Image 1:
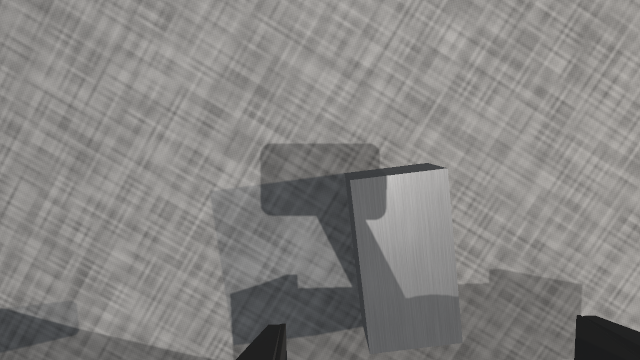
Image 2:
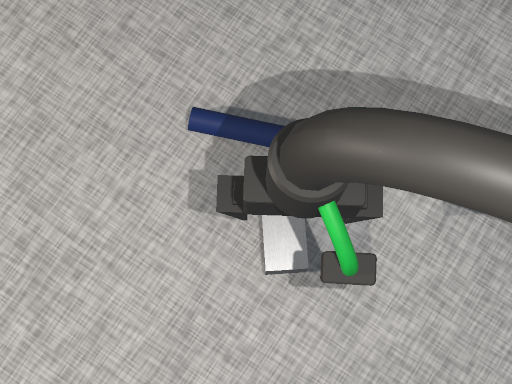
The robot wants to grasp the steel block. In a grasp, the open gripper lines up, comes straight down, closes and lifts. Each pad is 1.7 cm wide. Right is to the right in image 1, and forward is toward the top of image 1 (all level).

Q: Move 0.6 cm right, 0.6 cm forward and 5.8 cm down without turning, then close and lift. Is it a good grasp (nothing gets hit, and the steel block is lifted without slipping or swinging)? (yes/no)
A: no
